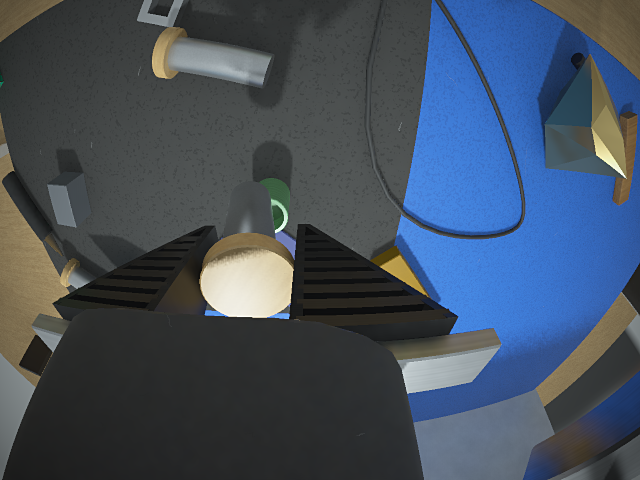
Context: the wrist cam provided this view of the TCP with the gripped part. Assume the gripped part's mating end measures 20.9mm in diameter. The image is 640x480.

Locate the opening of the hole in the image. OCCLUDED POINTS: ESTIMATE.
(266,217)
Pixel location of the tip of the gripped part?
(250,200)
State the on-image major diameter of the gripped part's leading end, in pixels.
41
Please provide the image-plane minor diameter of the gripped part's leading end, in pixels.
37
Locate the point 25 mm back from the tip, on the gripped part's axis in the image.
(249,225)
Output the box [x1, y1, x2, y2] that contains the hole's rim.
[249, 201, 284, 231]
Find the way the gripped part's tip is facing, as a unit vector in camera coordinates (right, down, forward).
[-0.19, -0.55, 0.82]
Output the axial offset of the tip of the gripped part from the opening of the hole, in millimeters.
23
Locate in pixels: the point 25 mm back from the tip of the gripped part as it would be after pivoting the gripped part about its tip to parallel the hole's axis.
(240,227)
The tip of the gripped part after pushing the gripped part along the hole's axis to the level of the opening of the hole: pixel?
(256,182)
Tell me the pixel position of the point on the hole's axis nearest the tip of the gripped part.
(262,238)
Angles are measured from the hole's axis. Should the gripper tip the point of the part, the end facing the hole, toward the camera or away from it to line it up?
Toward the camera
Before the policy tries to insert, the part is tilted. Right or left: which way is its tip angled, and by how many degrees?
Left, 8 degrees
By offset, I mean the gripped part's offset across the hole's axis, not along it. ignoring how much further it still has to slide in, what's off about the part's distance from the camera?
it's too close
